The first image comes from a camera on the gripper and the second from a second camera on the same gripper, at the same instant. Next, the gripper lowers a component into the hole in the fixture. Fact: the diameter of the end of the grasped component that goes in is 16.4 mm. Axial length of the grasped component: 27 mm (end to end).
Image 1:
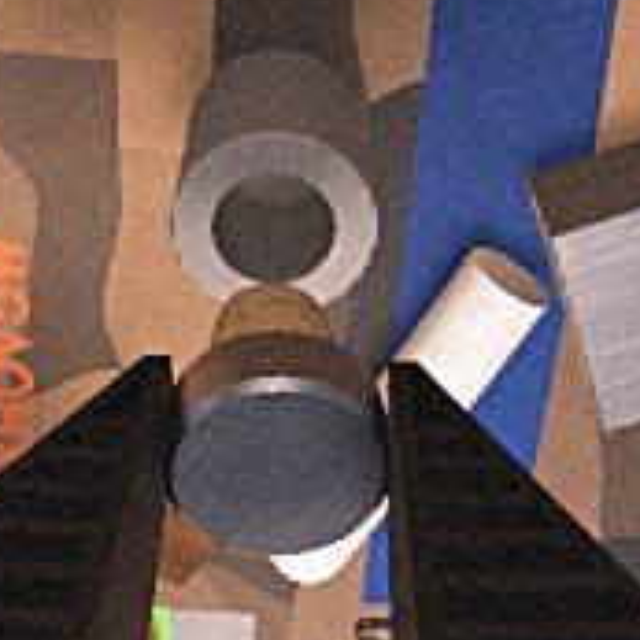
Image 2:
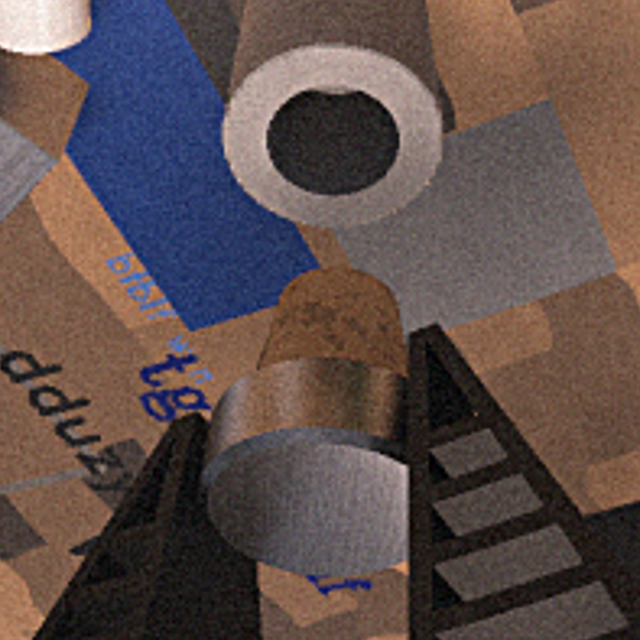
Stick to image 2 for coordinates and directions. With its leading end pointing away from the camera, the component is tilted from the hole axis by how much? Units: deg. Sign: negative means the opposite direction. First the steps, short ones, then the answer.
If it were straight, the component would be seen about 43° from end-on
It's seen about 43° from end-on
Its back end leans 43 - 43 = 0°
Final answer: 0
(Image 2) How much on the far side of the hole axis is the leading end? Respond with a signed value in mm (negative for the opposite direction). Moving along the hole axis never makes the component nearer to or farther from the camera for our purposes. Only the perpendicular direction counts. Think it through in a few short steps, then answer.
Image 2: leading end at (338, 311), hole at (332, 142)
Image 1: leading end at (270, 330), hole at (273, 229)
Let g be the gap along the axis, d the offset away from image 2's camera, and s the offset to the right in image 2
s ≈ 1.0 mm
In image 2 it looks 18.4 mm out along the axis: 0.56 g + 0.83 d - 0.01 s = 18.4
In image 1 it looks 11.8 mm out along the axis: 0.45 g - 0.79 d - 0.41 s = 11.8
Solving: g = 30.2 mm, d = 1.8 mm
Final answer: 1.8
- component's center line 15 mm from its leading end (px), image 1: (274, 405)
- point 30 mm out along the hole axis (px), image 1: (271, 344)
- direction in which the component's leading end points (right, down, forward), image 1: [-0.05, -0.42, 0.91]
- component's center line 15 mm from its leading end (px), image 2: (330, 415)
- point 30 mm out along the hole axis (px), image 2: (328, 297)
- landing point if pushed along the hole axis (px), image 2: (340, 154)
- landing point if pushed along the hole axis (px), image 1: (273, 216)
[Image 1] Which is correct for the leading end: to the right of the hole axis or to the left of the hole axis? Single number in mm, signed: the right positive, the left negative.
-0.1
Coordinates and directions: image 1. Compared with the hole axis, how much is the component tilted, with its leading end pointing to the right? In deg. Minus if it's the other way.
-2
